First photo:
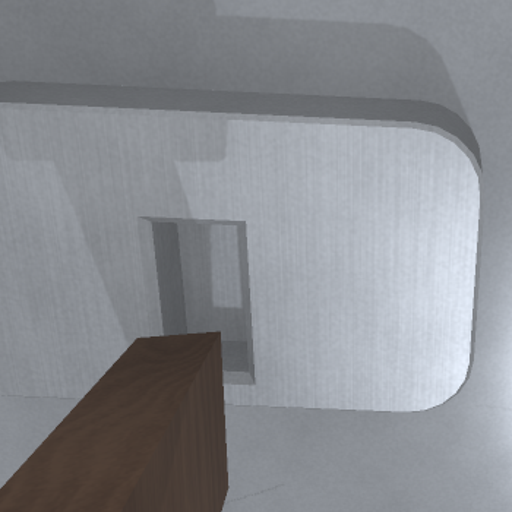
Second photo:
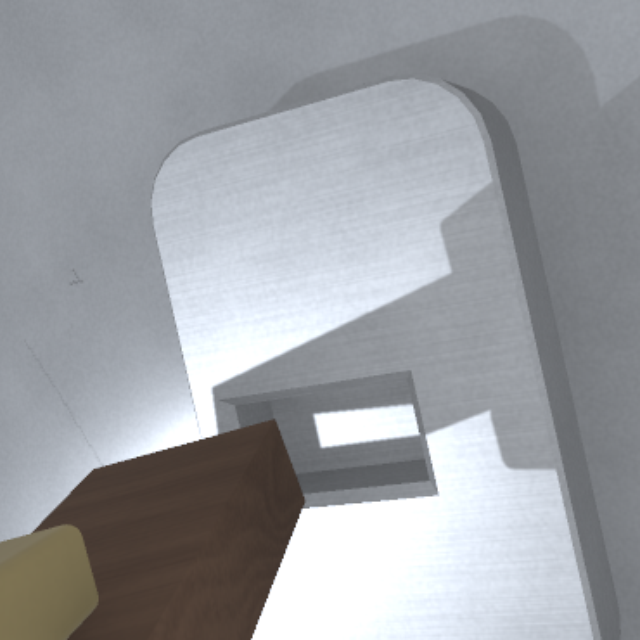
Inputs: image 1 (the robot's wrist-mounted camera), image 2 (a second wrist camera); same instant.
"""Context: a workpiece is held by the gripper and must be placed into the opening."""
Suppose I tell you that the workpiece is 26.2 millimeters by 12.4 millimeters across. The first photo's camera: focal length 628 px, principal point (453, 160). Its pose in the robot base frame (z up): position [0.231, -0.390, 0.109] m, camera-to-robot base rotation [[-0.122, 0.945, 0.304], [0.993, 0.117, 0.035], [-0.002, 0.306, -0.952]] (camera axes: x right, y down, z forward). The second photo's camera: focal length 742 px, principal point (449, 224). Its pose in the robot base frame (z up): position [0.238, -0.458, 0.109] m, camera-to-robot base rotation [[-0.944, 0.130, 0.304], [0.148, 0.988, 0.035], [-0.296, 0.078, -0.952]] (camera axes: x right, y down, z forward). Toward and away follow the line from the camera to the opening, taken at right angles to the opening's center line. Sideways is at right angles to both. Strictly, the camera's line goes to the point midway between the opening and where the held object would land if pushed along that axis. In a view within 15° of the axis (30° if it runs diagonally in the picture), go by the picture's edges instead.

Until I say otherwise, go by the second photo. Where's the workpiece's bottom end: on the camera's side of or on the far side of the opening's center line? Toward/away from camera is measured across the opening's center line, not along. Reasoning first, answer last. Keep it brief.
The second photo: tip at (201, 481), opening at (323, 445)
The first photo: tip at (185, 411), opening at (198, 304)
Let g be the gap along the axis, d the offset away from the second photo's camera, and s the offset downward in the second photo
s ≈ -5.8 mm
In the second photo it looks 15.6 mm out along the axis: 0.56 g + 0.83 d + 0.04 s = 15.6
In the first photo it looks 8.4 mm across the axis (right is positive): 0.86 d + 0.51 s = 8.4
Solving: g = 8.7 mm, d = 13.2 mm
=> Far side
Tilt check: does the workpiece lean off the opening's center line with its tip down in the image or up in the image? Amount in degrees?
14° up
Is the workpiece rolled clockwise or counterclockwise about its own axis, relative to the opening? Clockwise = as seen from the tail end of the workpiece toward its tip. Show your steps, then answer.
Across its tip, its midline runs from (188, 447) to (215, 515)
Matched to the opening, that would run from (190, 446) to (213, 515)
So it's rolled about 3° counterclockwise
=> Counterclockwise
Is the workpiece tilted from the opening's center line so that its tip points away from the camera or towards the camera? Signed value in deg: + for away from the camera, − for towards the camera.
+9
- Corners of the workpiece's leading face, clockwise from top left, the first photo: (145, 340), (215, 335), (223, 480), (154, 488)
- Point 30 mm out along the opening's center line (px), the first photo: (103, 433)
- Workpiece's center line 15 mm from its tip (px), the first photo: (158, 462)
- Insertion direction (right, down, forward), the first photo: [0.00, -0.31, 0.95]
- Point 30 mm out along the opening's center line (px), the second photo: (190, 550)
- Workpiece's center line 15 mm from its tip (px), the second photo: (156, 549)
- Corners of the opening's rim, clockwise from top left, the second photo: (229, 408), (403, 382), (426, 485), (250, 503)
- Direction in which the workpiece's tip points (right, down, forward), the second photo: [0.03, -0.19, 0.98]
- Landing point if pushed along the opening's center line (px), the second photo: (238, 457)
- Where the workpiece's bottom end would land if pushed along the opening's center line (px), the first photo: (205, 377)
